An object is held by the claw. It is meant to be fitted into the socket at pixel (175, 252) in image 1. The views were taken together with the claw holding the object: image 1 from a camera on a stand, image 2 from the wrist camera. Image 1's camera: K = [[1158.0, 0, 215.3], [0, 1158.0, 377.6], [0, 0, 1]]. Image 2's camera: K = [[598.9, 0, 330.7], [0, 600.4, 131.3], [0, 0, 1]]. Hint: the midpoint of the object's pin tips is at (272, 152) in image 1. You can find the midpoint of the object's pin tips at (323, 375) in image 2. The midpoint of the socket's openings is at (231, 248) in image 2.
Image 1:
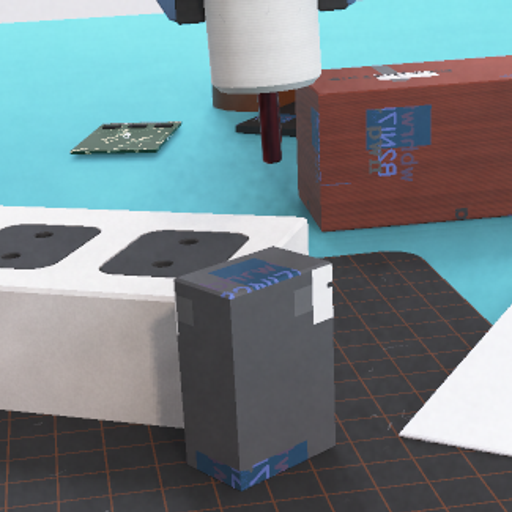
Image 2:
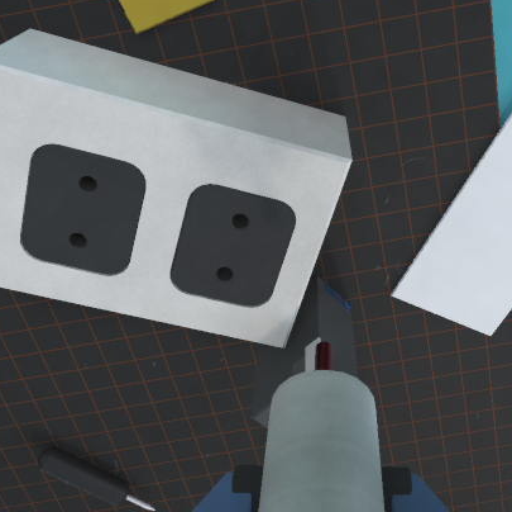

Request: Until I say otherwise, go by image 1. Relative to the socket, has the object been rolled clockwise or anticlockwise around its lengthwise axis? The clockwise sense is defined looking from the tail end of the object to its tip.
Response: anticlockwise

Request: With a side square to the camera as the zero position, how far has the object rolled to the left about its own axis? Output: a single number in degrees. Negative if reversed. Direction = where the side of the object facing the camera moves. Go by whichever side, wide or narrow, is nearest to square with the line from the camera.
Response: 1

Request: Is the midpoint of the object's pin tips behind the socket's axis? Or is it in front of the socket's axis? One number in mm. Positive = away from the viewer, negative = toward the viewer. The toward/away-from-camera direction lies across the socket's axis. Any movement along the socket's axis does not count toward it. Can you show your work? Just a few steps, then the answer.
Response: Image 1: tip at (272, 152), socket at (175, 252)
Image 2: tip at (323, 375), socket at (231, 248)
Let g be the gap along the axis, d the offset away from image 1's camera, and s the offset to the right in image 1
s ≈ 25.1 mm
In image 1 it looks 21.2 mm out along the axis: 0.95 g + 0.3 d - 0.01 s = 21.2
In image 2 it looks 28.0 mm out along the axis: 0.57 g - 0.79 d - 0.22 s = 28.0
Solving: g = 29.3 mm, d = -21.3 mm
So: -21.3

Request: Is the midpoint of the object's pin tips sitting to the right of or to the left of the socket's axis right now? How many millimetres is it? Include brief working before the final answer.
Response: Tip at (272, 152), socket at (175, 252)
Gap along the axis ≈ 29.2 mm
Pushed straight in, it lands at (277, 272)
Its miss has a component of 100.1 px to the right
Scale that way ≈ 3.99 px/mm
Offset = 100.1 / 3.99 = 25.1 mm
So: 25.1 mm right
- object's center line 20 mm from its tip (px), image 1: (266, 64)
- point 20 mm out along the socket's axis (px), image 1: (170, 176)
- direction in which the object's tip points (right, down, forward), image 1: [0.09, 0.92, 0.38]
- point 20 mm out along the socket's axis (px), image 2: (223, 292)
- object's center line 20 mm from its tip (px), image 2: (322, 440)
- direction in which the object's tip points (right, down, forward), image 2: [0.00, -0.38, 0.93]
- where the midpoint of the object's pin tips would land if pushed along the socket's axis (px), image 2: (321, 302)

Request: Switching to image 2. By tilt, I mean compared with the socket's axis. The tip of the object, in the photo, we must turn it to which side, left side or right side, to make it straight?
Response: left

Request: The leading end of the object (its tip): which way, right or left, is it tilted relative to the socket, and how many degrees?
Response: Right, 2°
